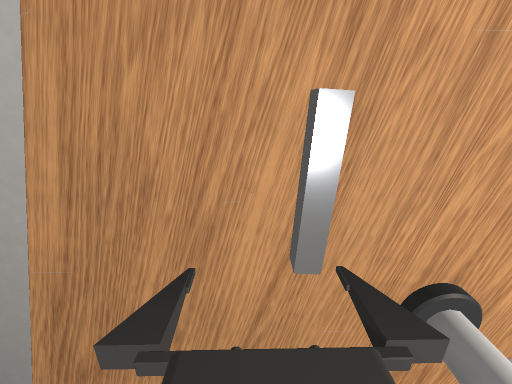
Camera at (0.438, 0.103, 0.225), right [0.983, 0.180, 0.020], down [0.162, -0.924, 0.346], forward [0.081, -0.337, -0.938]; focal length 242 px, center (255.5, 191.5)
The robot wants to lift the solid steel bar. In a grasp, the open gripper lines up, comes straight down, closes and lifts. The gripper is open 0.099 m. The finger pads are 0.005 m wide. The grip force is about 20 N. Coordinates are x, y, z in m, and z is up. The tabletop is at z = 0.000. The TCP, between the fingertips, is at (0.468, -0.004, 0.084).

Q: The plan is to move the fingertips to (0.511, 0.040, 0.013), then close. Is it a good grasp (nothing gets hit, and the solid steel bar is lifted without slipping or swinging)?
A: Yes
